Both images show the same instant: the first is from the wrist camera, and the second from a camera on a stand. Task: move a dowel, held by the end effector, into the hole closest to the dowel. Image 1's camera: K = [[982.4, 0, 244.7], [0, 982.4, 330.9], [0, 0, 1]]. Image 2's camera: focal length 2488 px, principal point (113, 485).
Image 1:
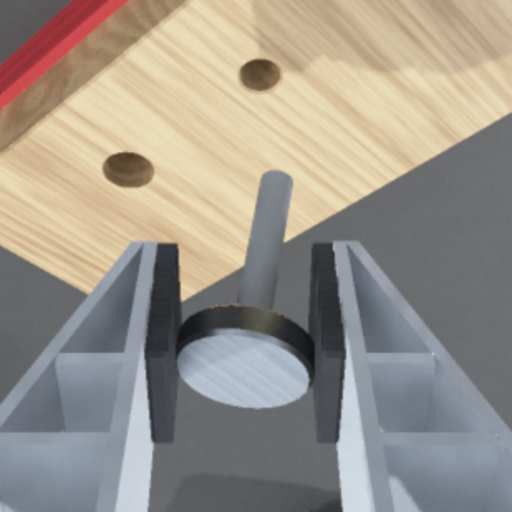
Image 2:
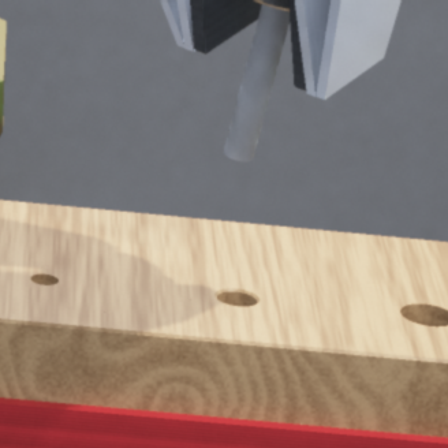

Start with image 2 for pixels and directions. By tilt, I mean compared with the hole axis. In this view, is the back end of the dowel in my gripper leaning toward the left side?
No
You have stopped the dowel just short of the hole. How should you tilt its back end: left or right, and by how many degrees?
Left, 6.8°
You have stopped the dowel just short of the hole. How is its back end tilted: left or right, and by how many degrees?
Right, 6.8°
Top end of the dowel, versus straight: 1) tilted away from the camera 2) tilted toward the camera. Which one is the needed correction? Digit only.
1
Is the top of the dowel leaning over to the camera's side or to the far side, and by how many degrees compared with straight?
To the camera's side, 5.3 degrees.
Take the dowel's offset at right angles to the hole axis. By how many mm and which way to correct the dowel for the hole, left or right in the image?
2.5 mm right
